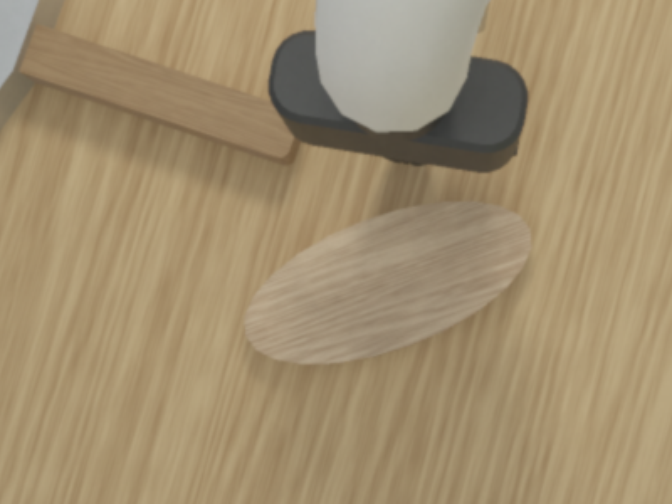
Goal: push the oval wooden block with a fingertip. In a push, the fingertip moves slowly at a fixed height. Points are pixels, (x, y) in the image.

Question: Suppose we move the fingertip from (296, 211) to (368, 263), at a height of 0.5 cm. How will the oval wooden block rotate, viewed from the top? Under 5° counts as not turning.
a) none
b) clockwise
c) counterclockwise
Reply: a
